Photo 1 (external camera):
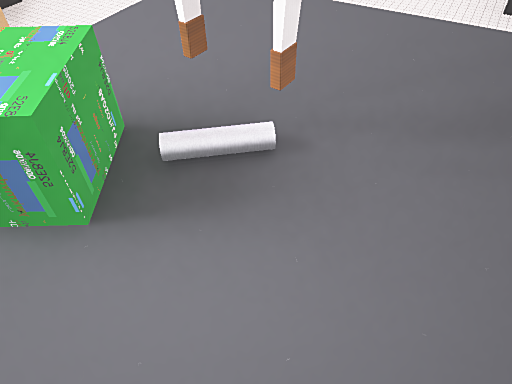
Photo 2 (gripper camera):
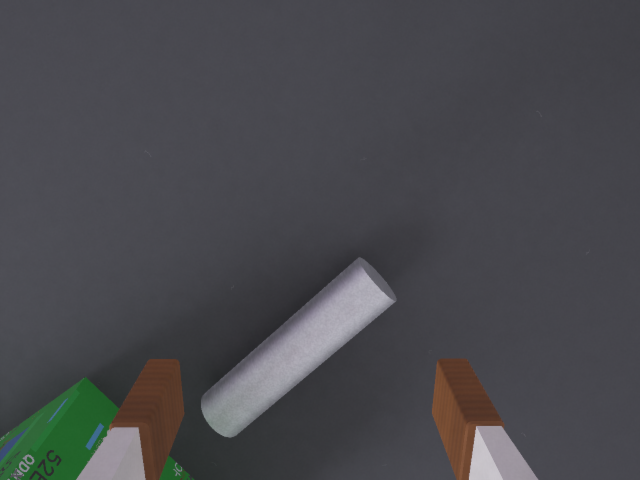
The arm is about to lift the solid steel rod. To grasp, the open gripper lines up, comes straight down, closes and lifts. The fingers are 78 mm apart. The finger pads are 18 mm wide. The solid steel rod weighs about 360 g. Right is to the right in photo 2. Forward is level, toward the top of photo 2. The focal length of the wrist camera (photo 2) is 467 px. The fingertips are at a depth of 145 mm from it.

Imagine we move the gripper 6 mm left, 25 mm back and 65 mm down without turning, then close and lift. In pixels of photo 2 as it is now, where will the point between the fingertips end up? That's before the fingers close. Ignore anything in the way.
(295, 346)

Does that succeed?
Yes.
